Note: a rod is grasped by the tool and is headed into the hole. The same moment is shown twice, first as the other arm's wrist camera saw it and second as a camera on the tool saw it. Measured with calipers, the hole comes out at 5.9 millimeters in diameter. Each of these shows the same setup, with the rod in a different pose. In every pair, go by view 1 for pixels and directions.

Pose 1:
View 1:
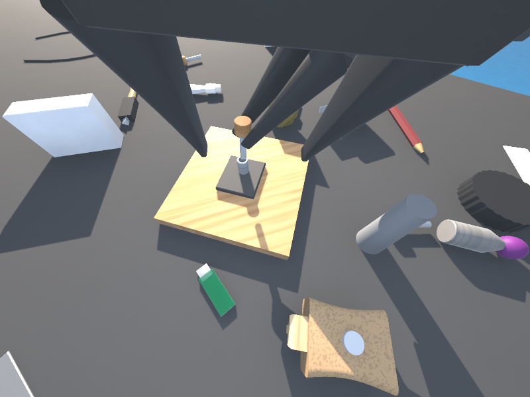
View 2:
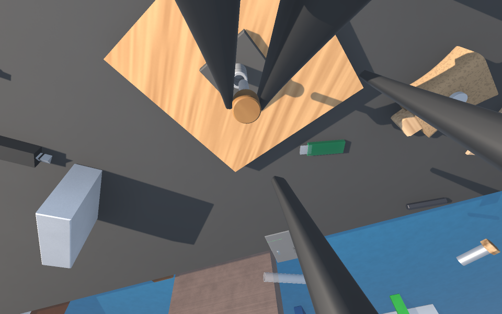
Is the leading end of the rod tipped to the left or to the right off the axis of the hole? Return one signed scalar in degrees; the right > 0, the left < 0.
-3.6
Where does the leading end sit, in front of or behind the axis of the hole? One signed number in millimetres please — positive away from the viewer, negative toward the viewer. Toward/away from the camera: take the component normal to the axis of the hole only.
-1.8
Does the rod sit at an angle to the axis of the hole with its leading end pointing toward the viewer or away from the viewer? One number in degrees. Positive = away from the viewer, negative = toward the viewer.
-1.7

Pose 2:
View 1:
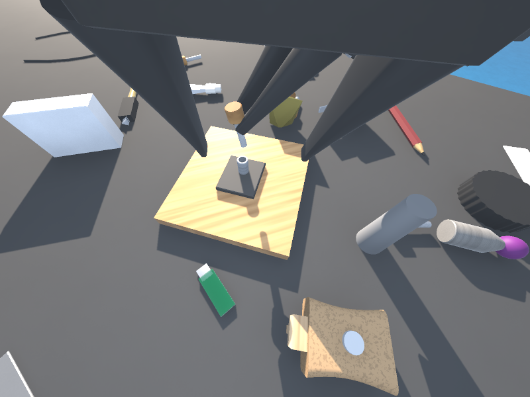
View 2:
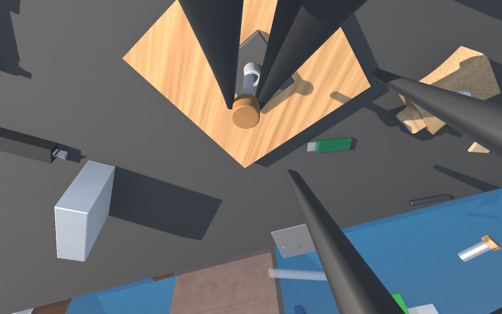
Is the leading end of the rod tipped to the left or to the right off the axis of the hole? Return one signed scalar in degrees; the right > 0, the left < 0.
8.1
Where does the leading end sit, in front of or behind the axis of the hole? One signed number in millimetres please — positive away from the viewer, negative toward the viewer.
4.6
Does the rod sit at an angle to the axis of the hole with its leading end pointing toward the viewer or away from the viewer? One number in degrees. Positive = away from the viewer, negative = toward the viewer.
-1.8

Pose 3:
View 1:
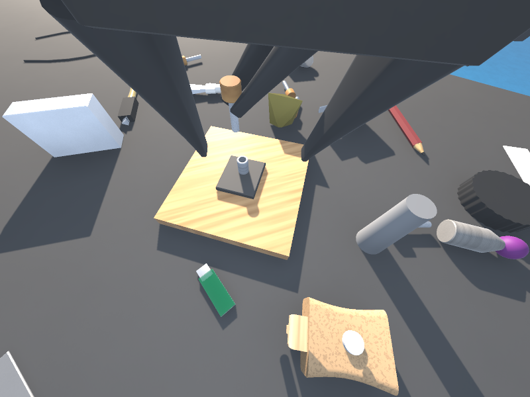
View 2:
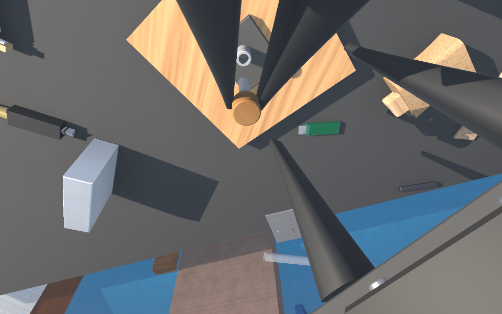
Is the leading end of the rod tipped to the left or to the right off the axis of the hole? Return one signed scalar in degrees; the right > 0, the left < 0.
-0.7
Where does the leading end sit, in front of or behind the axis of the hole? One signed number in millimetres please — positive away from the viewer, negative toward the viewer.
-0.4
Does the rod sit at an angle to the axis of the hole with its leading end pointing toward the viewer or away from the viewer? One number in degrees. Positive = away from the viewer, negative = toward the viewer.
1.3

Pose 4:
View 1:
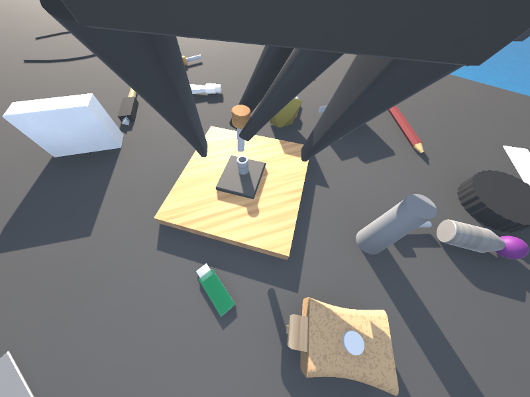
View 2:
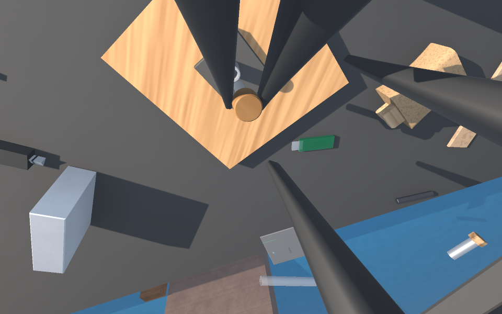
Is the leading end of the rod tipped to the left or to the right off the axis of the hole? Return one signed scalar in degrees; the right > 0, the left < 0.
-4.9
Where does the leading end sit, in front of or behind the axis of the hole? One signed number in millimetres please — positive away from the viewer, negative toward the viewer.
-2.6
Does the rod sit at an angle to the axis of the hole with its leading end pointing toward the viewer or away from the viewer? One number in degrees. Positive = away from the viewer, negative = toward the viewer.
1.2

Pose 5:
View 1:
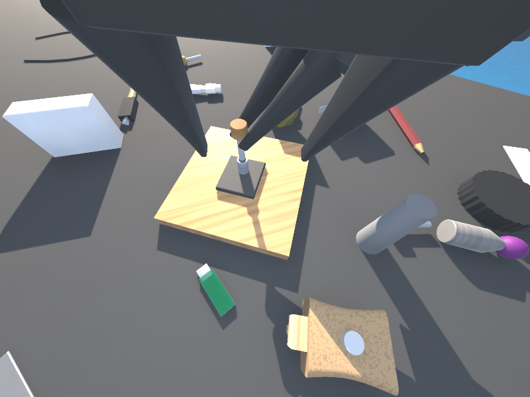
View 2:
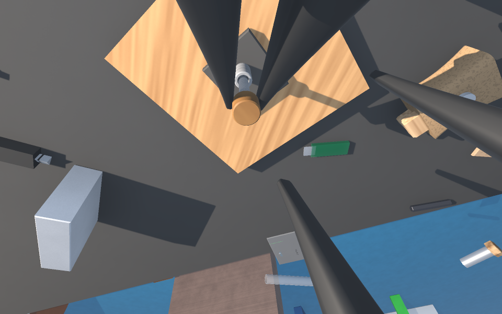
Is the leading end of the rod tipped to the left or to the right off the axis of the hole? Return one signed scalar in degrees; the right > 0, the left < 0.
0.0
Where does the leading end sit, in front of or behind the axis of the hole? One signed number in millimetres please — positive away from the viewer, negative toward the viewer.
0.0
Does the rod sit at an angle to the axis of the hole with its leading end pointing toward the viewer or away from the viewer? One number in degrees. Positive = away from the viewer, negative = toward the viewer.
0.0

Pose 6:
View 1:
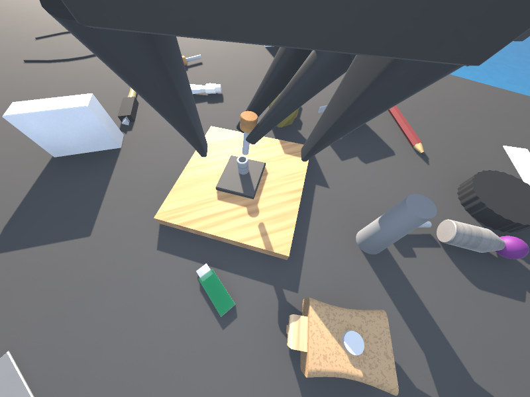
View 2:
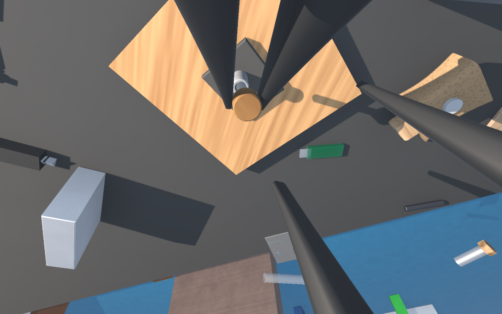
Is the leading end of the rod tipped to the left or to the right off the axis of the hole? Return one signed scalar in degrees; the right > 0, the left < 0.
-8.3
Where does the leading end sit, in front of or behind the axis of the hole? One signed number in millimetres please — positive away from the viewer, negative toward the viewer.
1.2
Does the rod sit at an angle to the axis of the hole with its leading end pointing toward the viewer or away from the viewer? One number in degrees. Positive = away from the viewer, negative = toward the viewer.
-1.4
